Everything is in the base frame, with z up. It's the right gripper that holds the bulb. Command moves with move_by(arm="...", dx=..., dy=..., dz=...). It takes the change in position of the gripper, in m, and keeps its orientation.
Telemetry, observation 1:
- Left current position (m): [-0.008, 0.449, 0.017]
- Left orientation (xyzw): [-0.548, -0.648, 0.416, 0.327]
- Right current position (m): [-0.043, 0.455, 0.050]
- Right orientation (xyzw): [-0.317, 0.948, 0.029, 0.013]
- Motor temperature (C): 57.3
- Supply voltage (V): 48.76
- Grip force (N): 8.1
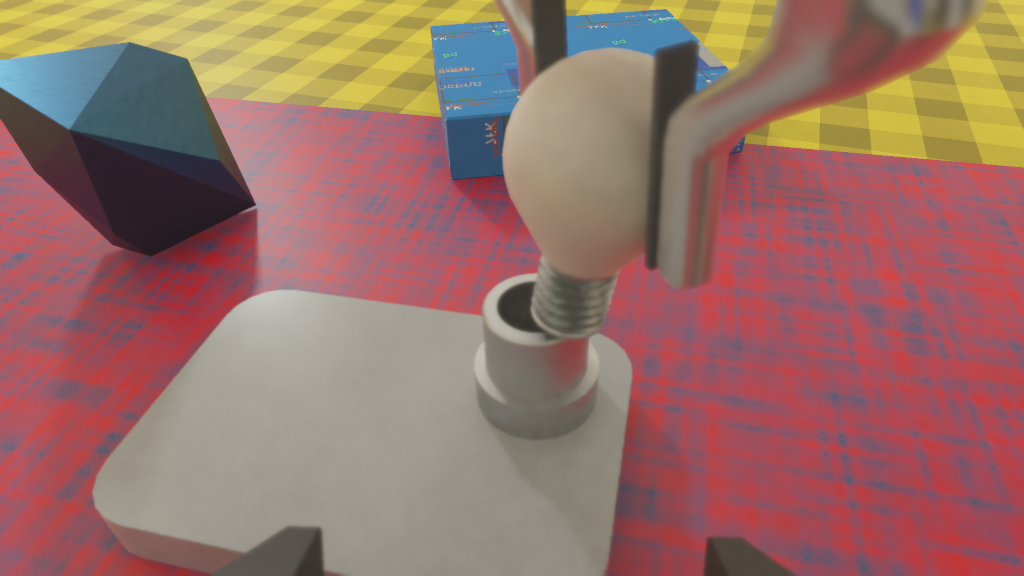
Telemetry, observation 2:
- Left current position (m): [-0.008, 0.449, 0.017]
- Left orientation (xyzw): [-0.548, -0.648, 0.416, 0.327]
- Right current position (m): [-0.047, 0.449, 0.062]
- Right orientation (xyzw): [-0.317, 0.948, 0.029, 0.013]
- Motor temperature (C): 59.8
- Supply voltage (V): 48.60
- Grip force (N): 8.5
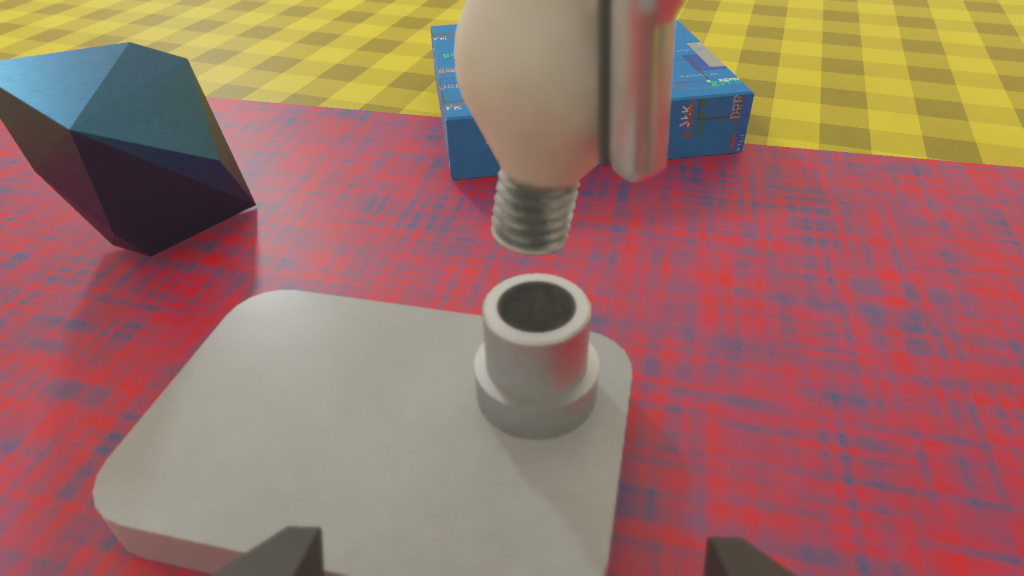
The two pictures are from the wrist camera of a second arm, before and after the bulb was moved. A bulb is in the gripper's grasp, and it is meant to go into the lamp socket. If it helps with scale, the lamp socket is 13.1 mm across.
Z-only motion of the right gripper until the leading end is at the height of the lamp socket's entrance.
move_by(arm="right", dx=0.000, dy=0.000, dz=-0.013)
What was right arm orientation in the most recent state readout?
[-0.317, 0.948, 0.029, 0.013]
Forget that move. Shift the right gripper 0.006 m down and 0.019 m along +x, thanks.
move_by(arm="right", dx=0.019, dy=0.000, dz=-0.006)
